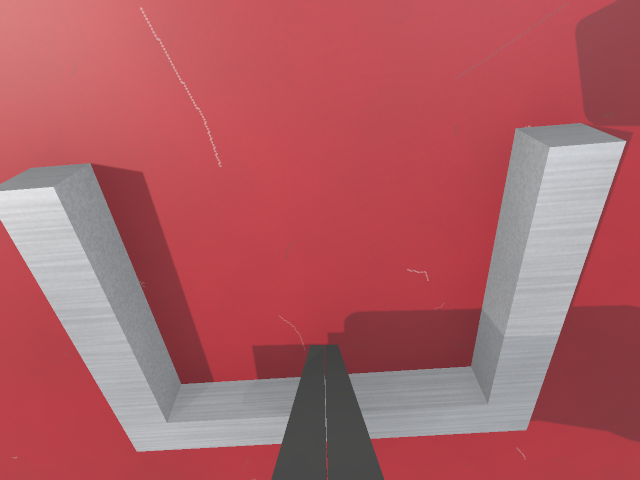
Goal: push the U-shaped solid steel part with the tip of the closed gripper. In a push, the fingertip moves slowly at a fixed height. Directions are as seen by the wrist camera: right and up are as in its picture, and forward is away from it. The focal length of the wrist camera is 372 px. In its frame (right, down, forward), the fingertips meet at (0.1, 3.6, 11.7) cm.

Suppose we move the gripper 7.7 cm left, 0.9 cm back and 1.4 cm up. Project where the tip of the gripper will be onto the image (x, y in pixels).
(58, 313)

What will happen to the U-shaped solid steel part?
It slides along with almost no turn.

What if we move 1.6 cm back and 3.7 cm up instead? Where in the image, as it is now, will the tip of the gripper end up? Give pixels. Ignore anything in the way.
(325, 234)

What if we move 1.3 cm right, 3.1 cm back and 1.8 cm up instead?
(383, 316)
